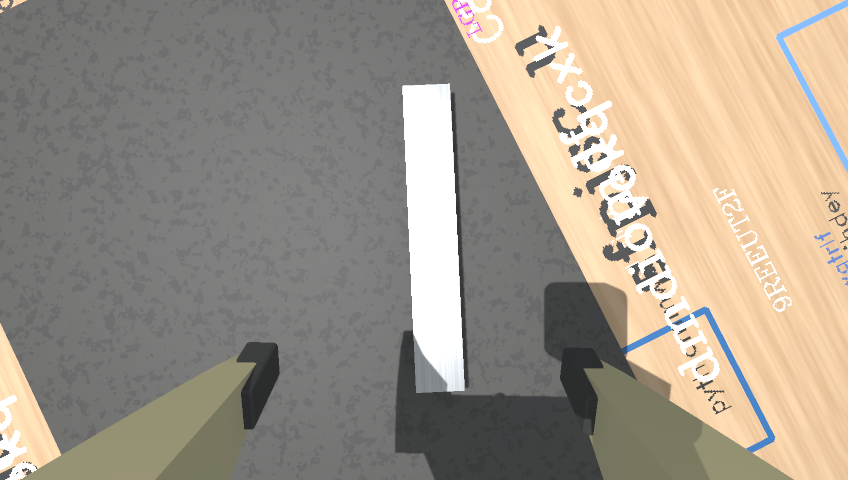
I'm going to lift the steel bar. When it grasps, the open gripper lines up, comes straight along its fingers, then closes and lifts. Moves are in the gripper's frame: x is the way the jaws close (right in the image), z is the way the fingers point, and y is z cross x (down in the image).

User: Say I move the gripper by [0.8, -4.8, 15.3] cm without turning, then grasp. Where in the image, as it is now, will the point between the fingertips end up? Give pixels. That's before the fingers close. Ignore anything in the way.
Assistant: [441, 111]

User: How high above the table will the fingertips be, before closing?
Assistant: 2.6 cm

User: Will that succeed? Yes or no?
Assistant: No
